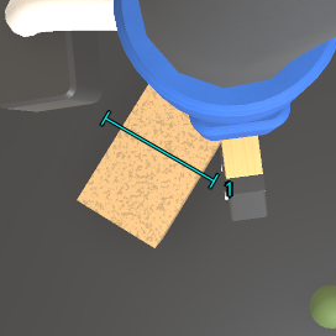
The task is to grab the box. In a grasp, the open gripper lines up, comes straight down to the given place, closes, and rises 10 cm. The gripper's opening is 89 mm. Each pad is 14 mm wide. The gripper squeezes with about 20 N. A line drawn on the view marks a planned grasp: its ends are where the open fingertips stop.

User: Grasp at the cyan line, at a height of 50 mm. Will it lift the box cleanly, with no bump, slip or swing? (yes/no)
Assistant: yes
